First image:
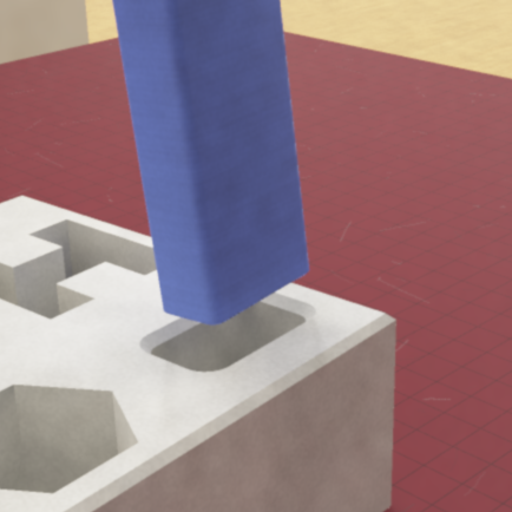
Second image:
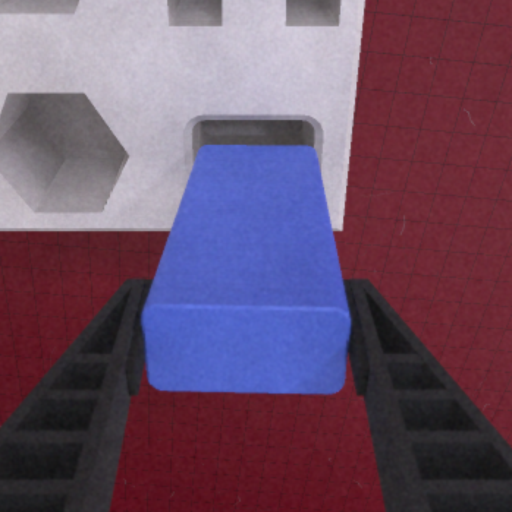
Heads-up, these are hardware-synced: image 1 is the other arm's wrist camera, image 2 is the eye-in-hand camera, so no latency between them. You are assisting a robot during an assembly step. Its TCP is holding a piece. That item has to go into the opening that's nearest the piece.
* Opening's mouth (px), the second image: (253,156)
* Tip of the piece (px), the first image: (238,290)

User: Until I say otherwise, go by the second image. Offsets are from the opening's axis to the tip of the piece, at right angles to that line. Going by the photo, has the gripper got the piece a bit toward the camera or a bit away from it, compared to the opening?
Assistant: A bit away from the camera, 1.7 mm.

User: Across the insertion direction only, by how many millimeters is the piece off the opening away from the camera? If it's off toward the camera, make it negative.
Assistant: +1.7 mm

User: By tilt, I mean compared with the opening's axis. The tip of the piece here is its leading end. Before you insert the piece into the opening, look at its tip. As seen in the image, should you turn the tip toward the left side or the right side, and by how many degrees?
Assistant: The left side, 2 degrees

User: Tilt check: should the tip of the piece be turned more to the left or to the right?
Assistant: left
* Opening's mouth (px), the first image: (229,326)
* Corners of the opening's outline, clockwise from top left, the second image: (190,122), (316,122), (312,187), (193,187)
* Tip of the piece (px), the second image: (257,174)
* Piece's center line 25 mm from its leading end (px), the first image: (221,166)
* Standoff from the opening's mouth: 7.9 mm
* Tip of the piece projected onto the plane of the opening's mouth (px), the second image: (256,162)
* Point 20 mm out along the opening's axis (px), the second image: (253,189)

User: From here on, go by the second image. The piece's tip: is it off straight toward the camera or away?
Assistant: Away, by 5°.

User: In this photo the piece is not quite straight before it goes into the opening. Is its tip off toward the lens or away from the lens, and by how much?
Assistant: Away from the lens, 5°
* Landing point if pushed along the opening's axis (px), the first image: (239,327)
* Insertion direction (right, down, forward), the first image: [0.02, 0.90, 0.44]
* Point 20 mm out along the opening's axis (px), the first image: (226,231)

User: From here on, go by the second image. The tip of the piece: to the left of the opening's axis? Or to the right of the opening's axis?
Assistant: Right

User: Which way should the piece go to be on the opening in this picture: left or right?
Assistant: left
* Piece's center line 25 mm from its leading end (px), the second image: (254,212)
